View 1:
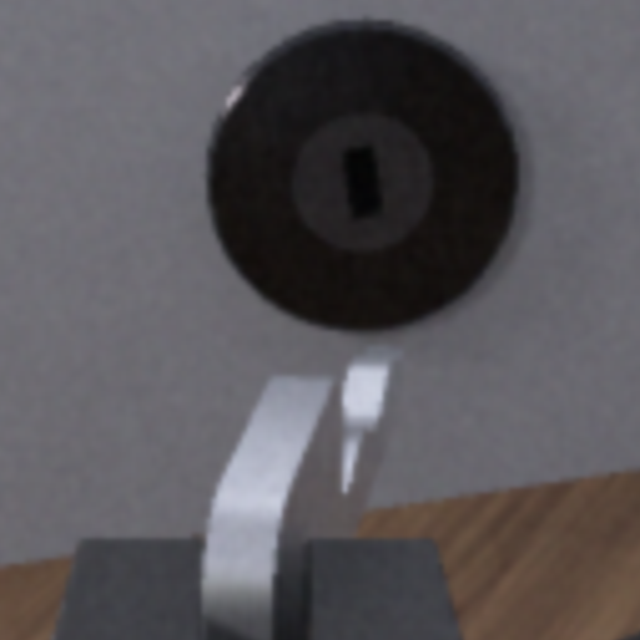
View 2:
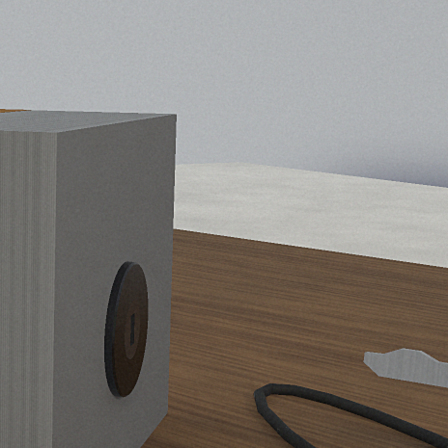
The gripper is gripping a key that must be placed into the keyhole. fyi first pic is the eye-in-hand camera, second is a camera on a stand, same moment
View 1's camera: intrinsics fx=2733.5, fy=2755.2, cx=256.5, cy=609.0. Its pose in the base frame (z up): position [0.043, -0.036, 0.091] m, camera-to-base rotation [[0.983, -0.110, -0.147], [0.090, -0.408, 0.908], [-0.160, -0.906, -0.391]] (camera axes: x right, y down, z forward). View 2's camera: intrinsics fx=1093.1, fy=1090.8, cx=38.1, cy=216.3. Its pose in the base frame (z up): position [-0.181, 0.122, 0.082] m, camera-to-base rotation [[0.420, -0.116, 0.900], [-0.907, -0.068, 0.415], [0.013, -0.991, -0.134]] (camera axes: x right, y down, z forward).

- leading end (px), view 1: (386, 358)
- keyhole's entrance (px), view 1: (362, 182)
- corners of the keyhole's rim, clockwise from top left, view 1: (340, 149), (374, 144), (384, 215), (351, 220)
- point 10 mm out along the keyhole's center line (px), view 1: (367, 213)
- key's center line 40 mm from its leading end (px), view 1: (292, 604)
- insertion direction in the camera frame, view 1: [0.00, -0.40, 0.92]
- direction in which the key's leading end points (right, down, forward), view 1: [0.18, -0.44, 0.88]
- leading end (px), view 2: (365, 356)
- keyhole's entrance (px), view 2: (132, 329)
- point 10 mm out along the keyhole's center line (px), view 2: (181, 334)
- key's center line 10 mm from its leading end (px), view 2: (421, 365)
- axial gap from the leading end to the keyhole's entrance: 45.0 mm
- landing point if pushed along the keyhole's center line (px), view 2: (132, 334)
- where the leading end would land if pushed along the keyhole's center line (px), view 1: (363, 194)
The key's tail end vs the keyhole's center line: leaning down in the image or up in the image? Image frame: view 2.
down
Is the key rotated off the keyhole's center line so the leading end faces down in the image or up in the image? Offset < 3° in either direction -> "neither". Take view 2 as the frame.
up
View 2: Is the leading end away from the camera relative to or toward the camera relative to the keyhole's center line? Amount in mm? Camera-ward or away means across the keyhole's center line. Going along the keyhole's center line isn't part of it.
away, 0.2 mm
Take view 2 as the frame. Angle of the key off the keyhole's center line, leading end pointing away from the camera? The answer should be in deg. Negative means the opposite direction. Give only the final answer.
10.0
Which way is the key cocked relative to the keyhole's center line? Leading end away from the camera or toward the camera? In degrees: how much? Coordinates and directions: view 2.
away, 10.0°
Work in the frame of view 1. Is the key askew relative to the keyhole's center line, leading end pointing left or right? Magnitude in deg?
right, 10.3°
